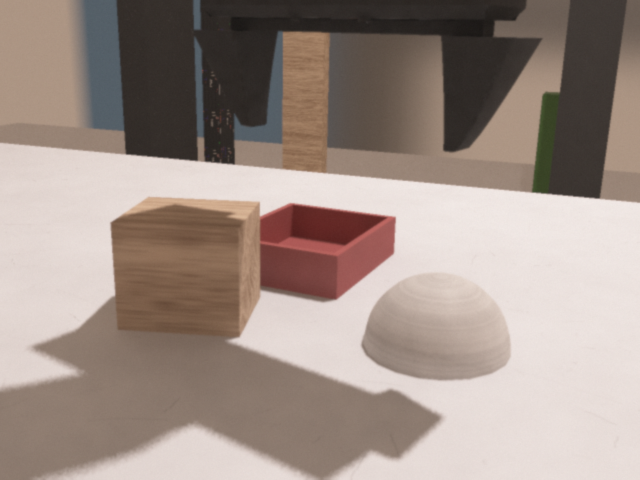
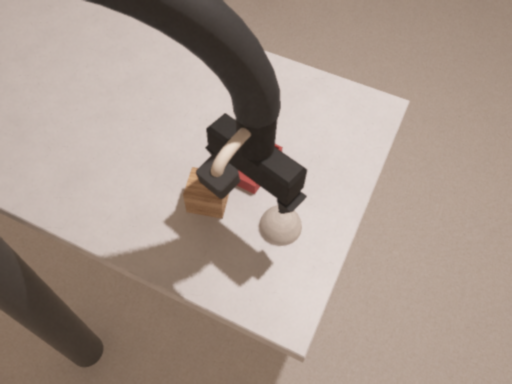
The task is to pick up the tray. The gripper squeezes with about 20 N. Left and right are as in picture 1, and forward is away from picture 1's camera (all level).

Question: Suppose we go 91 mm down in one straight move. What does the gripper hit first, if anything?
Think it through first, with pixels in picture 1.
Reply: Path of the gripper's tip: [345, 137] to [339, 325]
Height above the table: 98 mm to 7 mm
After 45 mm, a finger hits the block at [246, 214].
Answer: The block
